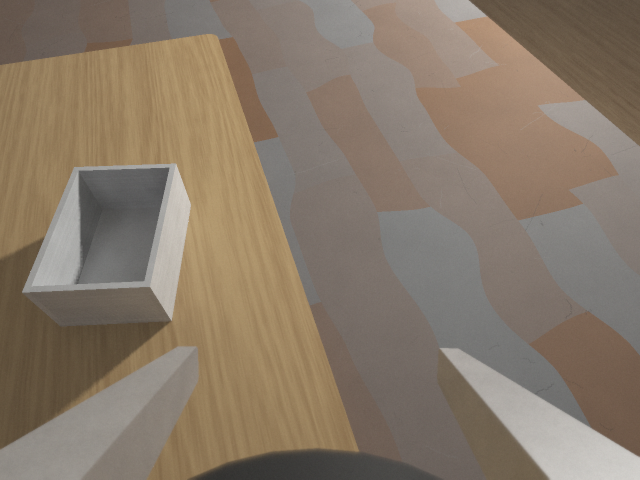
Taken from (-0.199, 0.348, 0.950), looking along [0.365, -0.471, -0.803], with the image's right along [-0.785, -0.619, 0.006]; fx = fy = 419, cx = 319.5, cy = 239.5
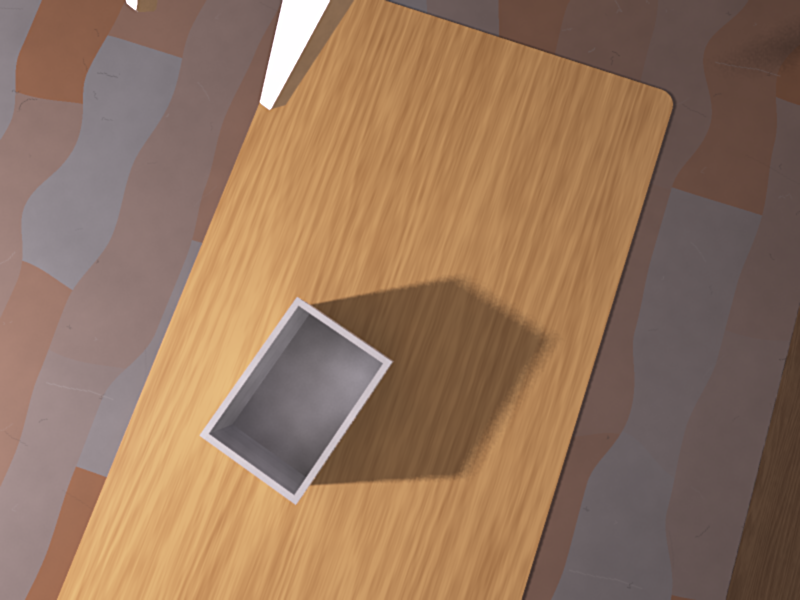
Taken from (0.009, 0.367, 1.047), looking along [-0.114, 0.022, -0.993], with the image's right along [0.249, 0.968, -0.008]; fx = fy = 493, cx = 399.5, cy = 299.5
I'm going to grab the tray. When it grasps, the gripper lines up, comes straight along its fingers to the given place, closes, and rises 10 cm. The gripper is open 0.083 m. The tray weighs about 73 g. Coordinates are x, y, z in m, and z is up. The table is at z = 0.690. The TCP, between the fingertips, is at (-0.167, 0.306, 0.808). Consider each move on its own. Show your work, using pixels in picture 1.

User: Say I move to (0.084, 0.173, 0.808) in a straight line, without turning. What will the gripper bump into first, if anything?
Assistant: Path of the gripper's tip: (318, 363) to (159, 7)
Height above the table: 0.118 m to 0.118 m
Nothing is in the way.
Answer: Nothing

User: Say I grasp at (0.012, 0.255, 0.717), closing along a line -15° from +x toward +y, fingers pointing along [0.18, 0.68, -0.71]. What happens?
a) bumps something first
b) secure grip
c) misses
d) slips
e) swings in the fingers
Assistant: Open fingertips: (147, 174) and (196, 243)
Their height above the table: 0.027 m
Way in: clear.
The fingers overlap it by 0.026 m from their tips.
They meet a corner or a slope.
That's too steep for friction to hold.
Answer: d

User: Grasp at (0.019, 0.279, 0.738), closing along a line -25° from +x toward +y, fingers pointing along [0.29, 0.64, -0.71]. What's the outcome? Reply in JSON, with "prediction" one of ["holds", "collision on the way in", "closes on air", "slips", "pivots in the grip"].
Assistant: Open fingertips: (114, 162) and (140, 245)
Their height above the table: 0.048 m
Way in: a finger hits the tray at (154, 251).
Answer: {"prediction": "collision on the way in"}
